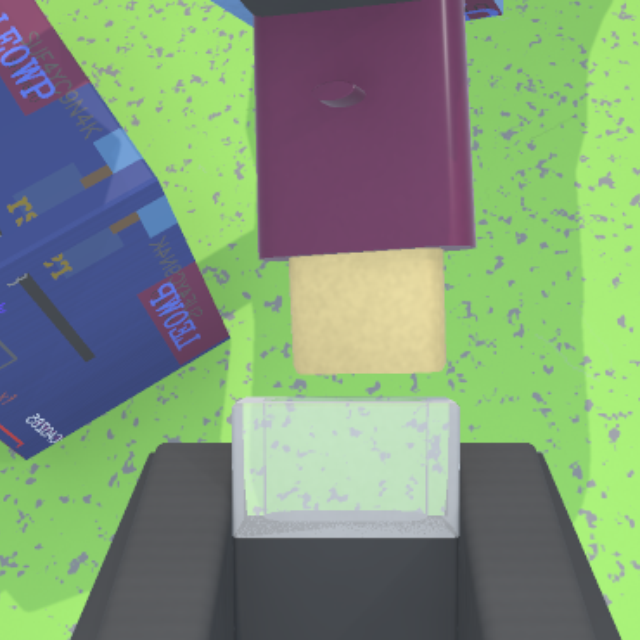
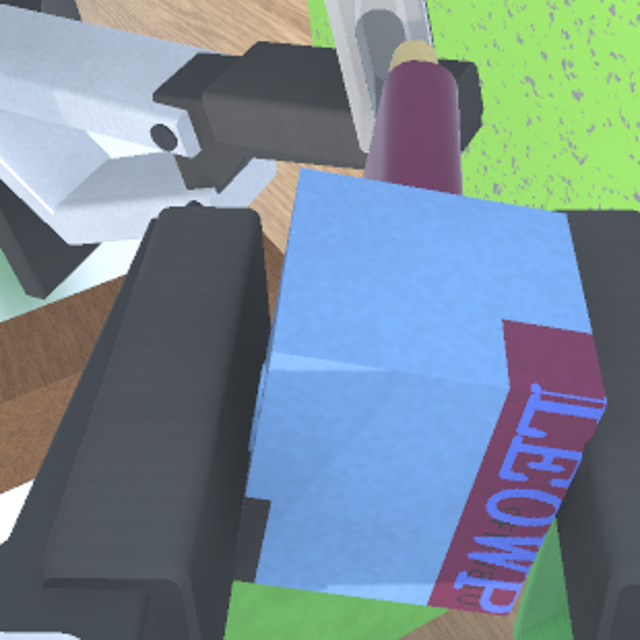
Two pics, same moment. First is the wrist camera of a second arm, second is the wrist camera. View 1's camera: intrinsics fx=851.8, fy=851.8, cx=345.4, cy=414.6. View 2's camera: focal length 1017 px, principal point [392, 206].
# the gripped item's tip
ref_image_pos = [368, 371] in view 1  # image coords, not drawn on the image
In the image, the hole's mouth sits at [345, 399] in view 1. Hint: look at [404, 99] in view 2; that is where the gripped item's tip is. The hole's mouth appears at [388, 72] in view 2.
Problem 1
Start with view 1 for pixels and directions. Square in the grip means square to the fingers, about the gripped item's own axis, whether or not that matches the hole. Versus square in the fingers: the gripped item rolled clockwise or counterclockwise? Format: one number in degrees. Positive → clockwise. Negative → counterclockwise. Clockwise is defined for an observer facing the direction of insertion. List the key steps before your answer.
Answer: Across its tip, its midline runs from [300, 372] to [440, 371]
Square in the fingers, that would run from [295, 373] to [443, 369]
So it's rolled about 11° clockwise
Answer: 11
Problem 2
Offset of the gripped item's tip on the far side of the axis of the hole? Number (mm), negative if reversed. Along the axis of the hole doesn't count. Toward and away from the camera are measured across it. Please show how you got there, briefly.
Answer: View 1: tip at [368, 371], hole at [345, 399]
View 2: tip at [404, 99], hole at [388, 72]
Let g be the gap along the axis, d the offset away from view 1's camera, and s the offset to the right in view 1
s ≈ 2.2 mm
In view 1 it looks 2.7 mm out along the axis: 1.0 g + 0.06 d = 2.7
In view 2 it looks 1.7 mm across the axis (right is positive): 0.99 d + 0.12 s = 1.7
Solving: g = 2.6 mm, d = 1.5 mm
Answer: 1.5
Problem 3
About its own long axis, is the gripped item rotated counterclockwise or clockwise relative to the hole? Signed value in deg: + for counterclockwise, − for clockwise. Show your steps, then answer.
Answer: Across its tip, its midline runs from [300, 372] to [440, 371]
Matched to the hole, that would run from [293, 374] to [442, 369]
So it's rolled about 22° clockwise
Answer: -22
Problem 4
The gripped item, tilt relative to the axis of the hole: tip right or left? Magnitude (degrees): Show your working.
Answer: Tip at [368, 371]
30 mm back along its center line: [356, 54]
If it were straight, that would be at [368, 57]
The difference has a component of 12.0 px left
At about 10.54 px/mm, that's 12.0 / 10.54 = 1.1 mm
Its rear end leans asin(1.1 / 30) = 2° that way, so its tip points right
Answer: 2° right
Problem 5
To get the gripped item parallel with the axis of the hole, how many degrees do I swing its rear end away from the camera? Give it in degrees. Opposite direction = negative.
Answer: 2
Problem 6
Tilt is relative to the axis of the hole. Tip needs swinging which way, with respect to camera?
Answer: Toward the camera.
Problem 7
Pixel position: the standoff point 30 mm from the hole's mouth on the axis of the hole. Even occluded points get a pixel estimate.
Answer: [345, 81]
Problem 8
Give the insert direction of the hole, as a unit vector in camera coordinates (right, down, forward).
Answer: [0.00, 1.00, 0.08]
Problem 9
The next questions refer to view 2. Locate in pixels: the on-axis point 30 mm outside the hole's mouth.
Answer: [397, 240]
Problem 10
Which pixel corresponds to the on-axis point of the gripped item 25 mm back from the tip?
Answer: [404, 233]
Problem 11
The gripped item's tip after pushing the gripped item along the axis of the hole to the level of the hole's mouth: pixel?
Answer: [403, 87]
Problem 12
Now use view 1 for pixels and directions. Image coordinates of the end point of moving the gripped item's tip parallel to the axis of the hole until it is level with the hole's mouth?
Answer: [368, 398]
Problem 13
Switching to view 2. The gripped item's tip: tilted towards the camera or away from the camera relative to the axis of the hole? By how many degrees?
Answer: 2° away
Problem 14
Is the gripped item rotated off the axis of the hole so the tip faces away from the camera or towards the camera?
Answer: Away
